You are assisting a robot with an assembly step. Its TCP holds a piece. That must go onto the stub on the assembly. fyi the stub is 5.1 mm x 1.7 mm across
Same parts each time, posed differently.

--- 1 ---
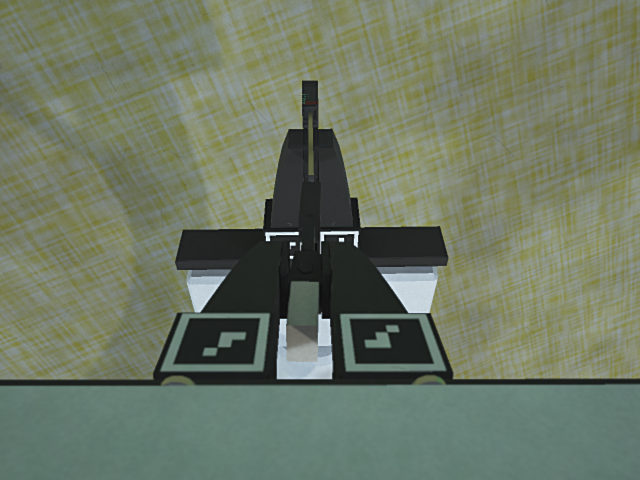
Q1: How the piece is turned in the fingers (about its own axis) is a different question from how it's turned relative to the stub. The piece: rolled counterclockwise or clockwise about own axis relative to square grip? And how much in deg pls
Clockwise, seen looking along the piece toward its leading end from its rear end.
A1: 0°
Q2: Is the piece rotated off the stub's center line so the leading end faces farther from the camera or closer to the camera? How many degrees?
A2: 1° closer
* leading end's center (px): (311, 194)
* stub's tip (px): (311, 182)
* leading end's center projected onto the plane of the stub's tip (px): (311, 182)
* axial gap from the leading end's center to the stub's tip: 9 mm

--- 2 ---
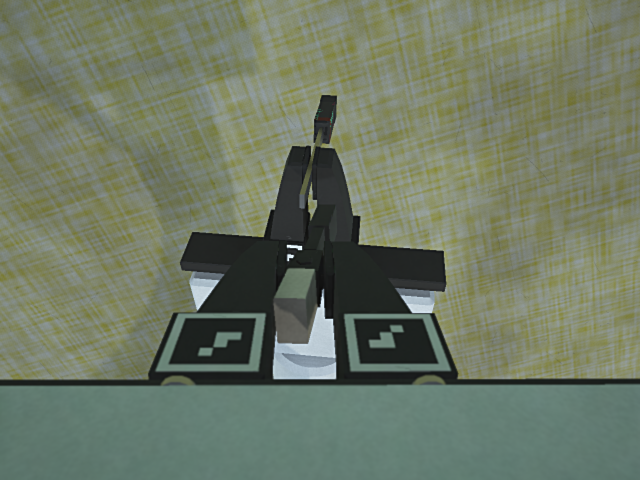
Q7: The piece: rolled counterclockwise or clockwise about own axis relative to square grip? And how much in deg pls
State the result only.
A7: 4° counterclockwise
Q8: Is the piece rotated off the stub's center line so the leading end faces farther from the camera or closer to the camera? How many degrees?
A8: 11° farther
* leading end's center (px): (327, 218)
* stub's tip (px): (302, 201)
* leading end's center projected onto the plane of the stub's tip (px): (330, 204)
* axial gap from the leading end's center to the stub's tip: 9 mm

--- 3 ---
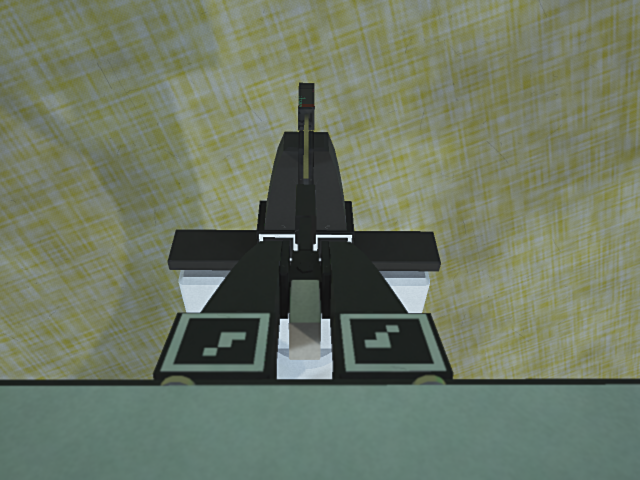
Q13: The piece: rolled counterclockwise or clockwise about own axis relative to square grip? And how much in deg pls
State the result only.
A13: 0°
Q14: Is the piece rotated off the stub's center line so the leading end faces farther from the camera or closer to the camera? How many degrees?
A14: 0°
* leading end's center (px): (305, 197)
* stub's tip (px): (305, 185)
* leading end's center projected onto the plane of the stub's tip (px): (305, 185)
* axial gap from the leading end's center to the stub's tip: 8 mm
